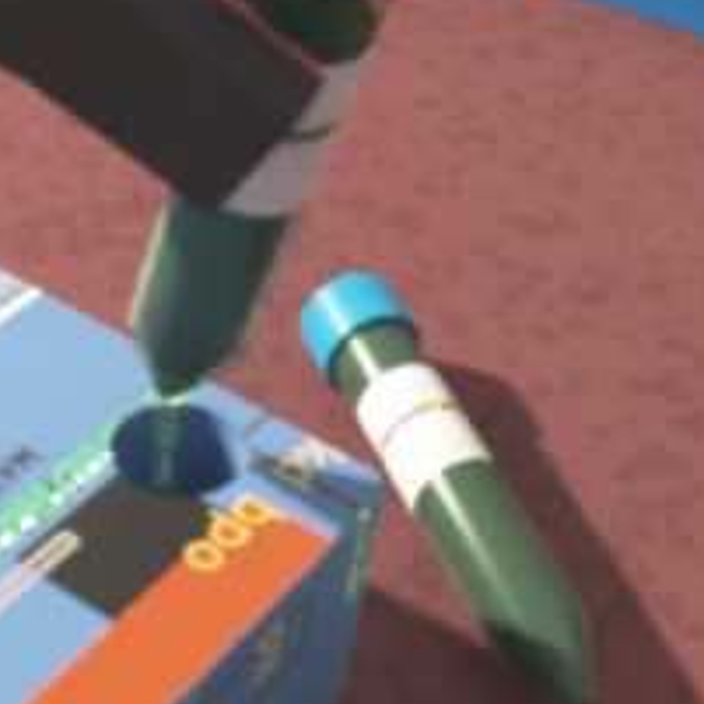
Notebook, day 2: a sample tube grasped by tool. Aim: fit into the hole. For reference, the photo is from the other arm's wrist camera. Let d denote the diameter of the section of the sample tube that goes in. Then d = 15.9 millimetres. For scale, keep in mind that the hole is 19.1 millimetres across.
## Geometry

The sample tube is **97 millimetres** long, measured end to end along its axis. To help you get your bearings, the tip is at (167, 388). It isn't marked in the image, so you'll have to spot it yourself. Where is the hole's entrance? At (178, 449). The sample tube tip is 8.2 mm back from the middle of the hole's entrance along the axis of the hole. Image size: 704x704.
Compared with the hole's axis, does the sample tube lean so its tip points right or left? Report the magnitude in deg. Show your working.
Tip at (167, 388)
50 mm back along its center line: (255, 147)
If it were straight, that would be at (192, 67)
The difference has a component of 67.1 px right
At about 8.71 px/mm, that's 67.1 / 8.71 = 7.7 mm
Its top leans asin(7.7 / 50) = 9° that way, so its tip points left
=> Left, 9 deg
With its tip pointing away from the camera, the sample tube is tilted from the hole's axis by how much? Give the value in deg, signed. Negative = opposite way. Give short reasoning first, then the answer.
If it were straight, the sample tube would be seen about 49° from end-on
It's seen about 35° from end-on
Its top leans 49 - 35 = 14° toward the camera, so its tip points away from the camera
=> +14
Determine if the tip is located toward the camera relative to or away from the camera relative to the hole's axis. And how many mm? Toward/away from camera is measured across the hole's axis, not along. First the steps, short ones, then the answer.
Tip at (167, 388), hole at (178, 449)
Gap along the axis ≈ 8.2 mm
Pushed straight in, it lands at (164, 432)
Its miss has a component of 15.1 px away from the camera
Scale that way ≈ 4.92 px/mm
Offset = 15.1 / 4.92 = 3.1 mm
=> Away, 3.1 mm
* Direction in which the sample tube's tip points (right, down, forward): [-0.16, 0.60, 0.79]
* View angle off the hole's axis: 47 deg
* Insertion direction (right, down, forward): [-0.03, 0.80, 0.60]
